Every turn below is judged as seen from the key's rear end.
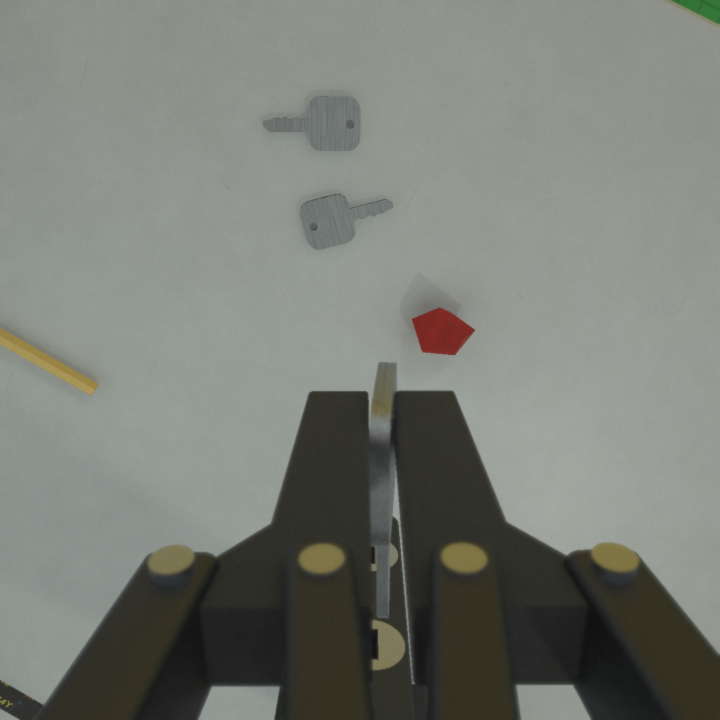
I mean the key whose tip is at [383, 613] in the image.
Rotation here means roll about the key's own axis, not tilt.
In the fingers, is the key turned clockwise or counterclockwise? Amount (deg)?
clockwise, 5°
